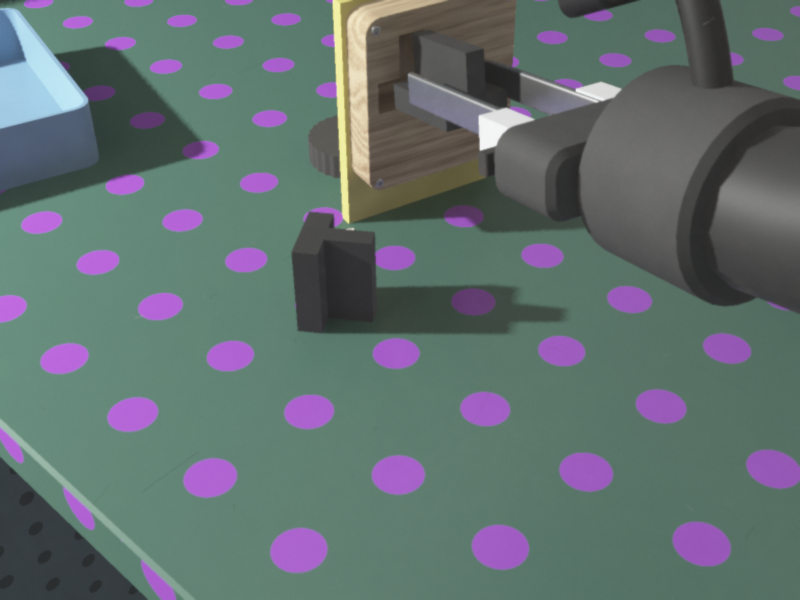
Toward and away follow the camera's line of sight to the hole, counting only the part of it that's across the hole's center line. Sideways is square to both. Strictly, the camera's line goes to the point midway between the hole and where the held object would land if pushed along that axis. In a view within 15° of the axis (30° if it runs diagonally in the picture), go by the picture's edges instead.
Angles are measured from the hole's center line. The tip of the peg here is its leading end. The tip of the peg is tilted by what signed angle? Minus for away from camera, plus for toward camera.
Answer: -6.4°
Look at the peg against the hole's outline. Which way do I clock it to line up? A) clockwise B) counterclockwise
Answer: B
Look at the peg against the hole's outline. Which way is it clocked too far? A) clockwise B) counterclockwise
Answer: A
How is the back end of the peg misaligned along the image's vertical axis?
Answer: Tilted up
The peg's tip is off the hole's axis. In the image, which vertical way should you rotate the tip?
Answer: Up
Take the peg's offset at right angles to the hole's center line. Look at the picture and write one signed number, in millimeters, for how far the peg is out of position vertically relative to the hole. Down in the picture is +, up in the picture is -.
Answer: -4.1 mm
